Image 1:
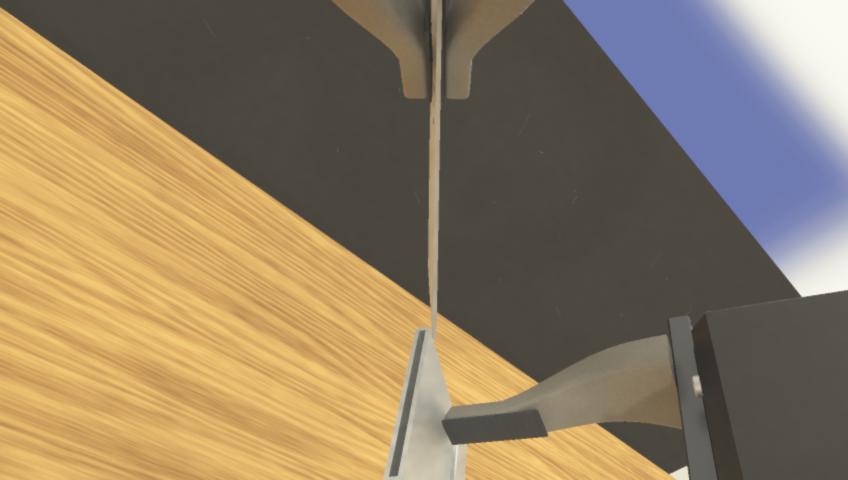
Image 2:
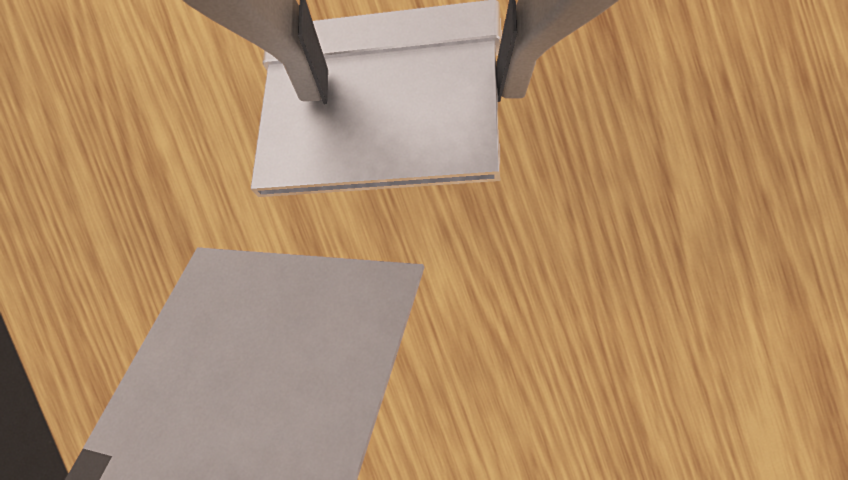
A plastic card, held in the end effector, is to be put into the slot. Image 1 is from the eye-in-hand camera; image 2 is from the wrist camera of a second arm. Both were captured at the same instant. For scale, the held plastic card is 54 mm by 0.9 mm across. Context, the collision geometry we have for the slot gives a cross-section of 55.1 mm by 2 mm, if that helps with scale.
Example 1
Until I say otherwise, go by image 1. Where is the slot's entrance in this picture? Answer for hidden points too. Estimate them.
(410, 391)
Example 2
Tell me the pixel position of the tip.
(431, 297)
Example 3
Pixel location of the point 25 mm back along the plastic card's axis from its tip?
(432, 201)
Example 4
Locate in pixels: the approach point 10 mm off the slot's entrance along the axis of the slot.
(400, 360)
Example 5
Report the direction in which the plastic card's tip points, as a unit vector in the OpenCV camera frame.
[-0.01, 0.97, 0.24]
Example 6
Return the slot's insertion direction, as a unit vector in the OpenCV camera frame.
[0.24, 0.88, 0.40]
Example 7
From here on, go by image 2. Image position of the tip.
(301, 255)
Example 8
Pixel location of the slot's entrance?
(372, 184)
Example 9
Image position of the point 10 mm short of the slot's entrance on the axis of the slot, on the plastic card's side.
(370, 225)
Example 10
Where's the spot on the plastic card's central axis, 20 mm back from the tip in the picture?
(261, 344)
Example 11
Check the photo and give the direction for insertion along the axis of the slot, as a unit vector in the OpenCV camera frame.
[0.02, -0.93, 0.38]
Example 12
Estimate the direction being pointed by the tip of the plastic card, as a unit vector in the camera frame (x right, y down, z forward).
[0.26, -0.81, 0.53]
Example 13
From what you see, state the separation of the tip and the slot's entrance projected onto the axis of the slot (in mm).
20.2
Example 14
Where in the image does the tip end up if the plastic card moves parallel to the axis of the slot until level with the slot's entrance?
(310, 168)
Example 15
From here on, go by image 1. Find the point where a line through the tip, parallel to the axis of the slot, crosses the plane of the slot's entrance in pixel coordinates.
(448, 359)
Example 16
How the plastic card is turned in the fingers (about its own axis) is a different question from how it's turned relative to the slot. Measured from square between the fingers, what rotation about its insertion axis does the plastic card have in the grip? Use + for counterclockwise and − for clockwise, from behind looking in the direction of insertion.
3.2°
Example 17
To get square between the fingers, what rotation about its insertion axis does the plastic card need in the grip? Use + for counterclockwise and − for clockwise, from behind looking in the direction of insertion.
-3.2°
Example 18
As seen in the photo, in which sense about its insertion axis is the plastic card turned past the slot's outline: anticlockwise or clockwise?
anticlockwise
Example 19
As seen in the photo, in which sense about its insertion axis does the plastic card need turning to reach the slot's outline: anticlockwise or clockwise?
clockwise
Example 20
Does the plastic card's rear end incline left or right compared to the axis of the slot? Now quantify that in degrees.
15.7° right
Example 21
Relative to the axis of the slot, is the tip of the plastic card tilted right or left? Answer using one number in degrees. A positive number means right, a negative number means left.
-15.7
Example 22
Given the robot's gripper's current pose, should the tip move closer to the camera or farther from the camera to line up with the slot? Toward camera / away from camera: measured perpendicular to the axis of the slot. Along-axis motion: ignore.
closer
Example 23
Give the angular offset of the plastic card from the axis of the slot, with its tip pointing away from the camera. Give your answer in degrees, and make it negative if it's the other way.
-8.6
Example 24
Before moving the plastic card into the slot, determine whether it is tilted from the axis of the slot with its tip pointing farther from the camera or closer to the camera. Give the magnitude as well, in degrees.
8.6° closer
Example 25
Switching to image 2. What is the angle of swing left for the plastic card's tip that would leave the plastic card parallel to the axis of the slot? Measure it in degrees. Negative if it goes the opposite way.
+15.9
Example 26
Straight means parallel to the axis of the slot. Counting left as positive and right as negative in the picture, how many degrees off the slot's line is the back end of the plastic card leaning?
15.9°
